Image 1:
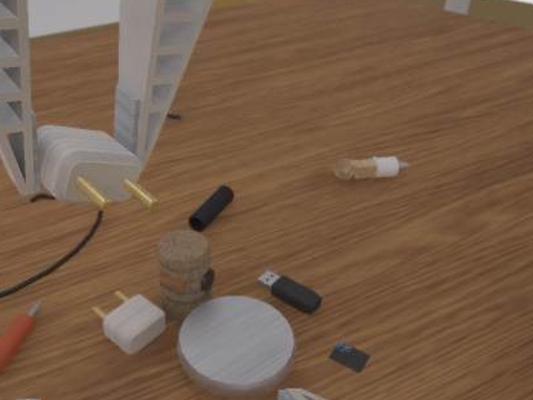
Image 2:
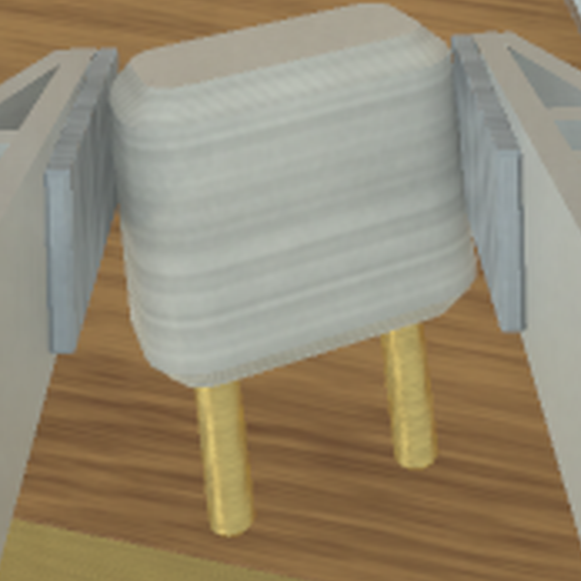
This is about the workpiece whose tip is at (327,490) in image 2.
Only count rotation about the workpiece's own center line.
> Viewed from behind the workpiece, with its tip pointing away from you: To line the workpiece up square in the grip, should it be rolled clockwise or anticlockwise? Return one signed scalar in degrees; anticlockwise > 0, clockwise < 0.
-17
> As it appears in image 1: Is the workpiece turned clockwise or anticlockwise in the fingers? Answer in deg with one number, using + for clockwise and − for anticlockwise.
17
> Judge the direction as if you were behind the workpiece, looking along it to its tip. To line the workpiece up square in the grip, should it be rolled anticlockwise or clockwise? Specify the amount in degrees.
17° clockwise
